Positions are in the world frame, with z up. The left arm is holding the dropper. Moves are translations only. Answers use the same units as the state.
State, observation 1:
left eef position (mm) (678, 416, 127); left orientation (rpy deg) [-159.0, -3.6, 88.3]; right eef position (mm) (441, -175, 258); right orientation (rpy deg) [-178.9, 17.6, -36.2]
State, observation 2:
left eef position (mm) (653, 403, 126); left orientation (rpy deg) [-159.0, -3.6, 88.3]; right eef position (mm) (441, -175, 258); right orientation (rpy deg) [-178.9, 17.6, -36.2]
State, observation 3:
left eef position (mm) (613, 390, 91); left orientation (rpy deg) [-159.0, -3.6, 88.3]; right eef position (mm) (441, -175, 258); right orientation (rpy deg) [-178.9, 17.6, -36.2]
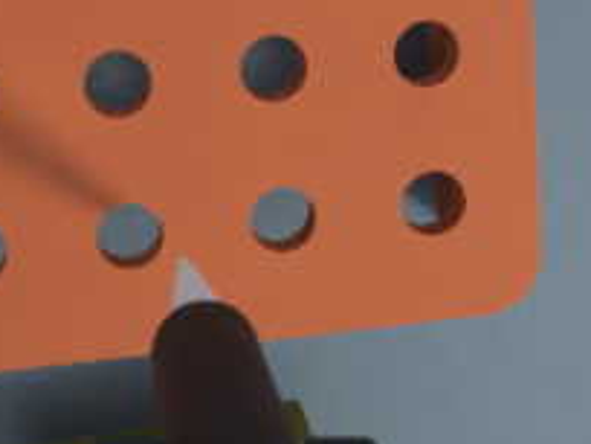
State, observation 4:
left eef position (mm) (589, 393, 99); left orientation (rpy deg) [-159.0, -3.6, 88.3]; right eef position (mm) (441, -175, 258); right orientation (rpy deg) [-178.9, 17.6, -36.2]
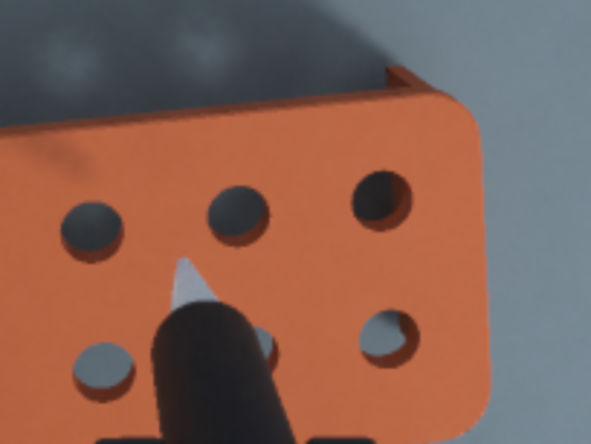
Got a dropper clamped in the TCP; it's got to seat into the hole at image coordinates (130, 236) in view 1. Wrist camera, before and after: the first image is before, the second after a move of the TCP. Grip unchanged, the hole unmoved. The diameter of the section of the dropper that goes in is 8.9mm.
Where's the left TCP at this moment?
(589, 393, 99)
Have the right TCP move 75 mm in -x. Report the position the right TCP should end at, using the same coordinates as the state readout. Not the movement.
(366, -175, 258)
